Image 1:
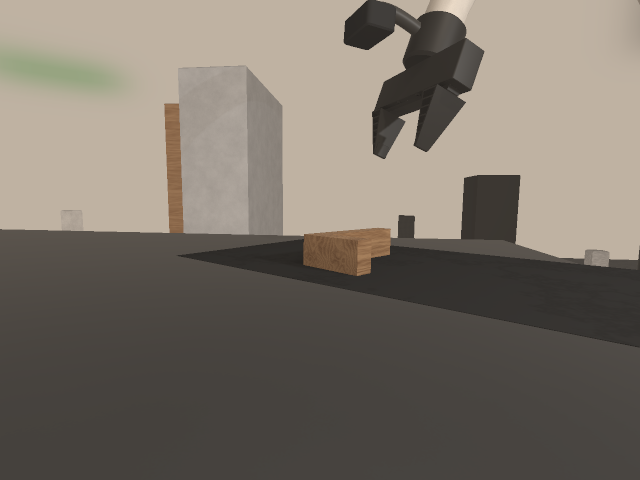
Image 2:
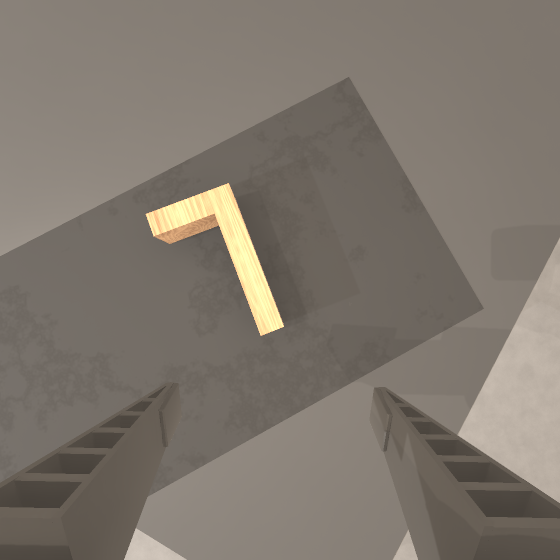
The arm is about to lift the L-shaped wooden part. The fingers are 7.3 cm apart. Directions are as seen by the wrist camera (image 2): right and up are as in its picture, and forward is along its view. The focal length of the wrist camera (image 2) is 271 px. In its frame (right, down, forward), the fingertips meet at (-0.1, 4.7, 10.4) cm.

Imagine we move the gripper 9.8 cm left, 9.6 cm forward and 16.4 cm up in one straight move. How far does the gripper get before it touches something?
All the way

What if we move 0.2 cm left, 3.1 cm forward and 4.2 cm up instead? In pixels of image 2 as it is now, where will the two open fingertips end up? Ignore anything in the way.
(199, 288) and (345, 291)

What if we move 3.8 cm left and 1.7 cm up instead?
(82, 355) and (273, 360)

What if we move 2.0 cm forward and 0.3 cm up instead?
(196, 373) and (356, 376)

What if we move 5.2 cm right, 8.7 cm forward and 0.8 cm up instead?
(300, 333) and (403, 335)
